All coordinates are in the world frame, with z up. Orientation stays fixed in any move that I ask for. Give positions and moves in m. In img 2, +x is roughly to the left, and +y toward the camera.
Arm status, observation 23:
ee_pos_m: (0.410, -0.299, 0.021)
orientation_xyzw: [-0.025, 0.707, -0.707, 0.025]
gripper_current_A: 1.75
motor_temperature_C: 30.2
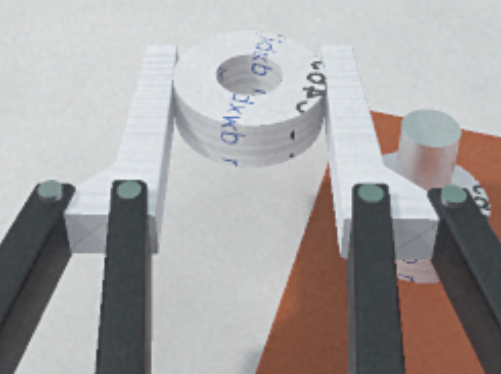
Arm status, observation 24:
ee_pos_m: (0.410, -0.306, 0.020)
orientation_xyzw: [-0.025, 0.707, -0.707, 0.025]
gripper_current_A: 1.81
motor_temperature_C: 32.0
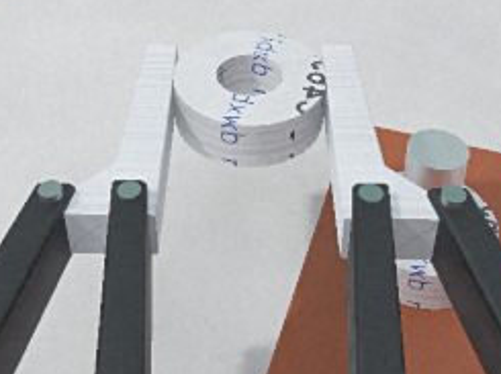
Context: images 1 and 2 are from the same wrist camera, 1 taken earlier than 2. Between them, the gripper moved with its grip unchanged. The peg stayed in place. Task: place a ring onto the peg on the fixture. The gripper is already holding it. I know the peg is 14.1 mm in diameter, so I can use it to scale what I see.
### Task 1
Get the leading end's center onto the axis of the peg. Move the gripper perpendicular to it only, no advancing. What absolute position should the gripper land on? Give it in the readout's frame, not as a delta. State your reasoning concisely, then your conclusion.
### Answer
Now at (0.410, -0.306, 0.020)
Move by (-0.045, 0.000, 0.000)
x: 0.410 - 0.045 = 0.365
y: -0.306 + 0.000 = -0.306
z: 0.020 + 0.000 = 0.020
Answer: (0.365, -0.306, 0.020)
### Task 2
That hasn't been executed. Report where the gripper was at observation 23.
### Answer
(0.410, -0.299, 0.021)
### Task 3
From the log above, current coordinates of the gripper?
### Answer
(0.410, -0.306, 0.020)
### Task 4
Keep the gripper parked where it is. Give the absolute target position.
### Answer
(0.410, -0.306, 0.020)
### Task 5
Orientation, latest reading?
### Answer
[-0.025, 0.707, -0.707, 0.025]
